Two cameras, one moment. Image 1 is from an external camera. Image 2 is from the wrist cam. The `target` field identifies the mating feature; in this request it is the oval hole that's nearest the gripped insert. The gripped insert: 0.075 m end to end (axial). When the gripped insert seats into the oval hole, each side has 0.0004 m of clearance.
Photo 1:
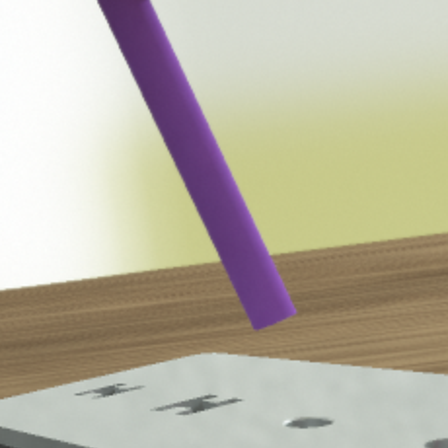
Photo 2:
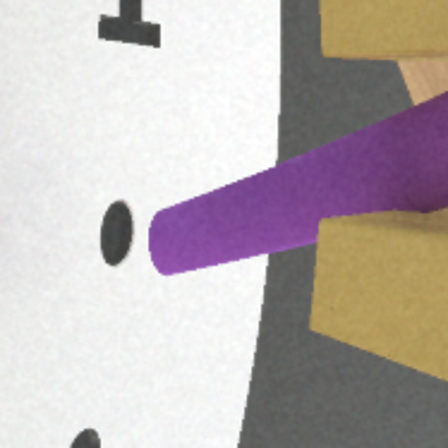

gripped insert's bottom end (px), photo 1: [275, 321]
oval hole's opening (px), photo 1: [308, 422]
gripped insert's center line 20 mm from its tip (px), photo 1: [216, 196]
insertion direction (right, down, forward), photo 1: [0.13, 0.95, 0.27]
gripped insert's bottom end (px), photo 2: [165, 242]
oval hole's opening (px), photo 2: [117, 233]
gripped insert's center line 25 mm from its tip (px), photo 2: [257, 214]
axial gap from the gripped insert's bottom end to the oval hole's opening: 16.3 mm
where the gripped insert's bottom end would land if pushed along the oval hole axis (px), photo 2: [100, 232]
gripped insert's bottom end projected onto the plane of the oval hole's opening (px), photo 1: [290, 427]

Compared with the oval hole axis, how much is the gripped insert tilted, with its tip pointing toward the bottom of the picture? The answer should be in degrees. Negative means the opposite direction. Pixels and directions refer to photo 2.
10

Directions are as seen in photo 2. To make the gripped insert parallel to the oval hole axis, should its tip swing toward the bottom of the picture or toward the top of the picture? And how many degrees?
10° up

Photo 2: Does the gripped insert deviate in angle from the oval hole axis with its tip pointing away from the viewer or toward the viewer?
away

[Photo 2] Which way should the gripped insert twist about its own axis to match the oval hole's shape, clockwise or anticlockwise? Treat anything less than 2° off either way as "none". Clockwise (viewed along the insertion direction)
clockwise

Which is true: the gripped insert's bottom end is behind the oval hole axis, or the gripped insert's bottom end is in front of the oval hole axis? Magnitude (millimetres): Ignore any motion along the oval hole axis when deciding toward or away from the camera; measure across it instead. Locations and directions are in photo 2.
3.4 mm in front

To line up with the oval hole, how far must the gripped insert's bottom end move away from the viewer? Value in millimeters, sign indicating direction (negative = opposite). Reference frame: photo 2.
3.4
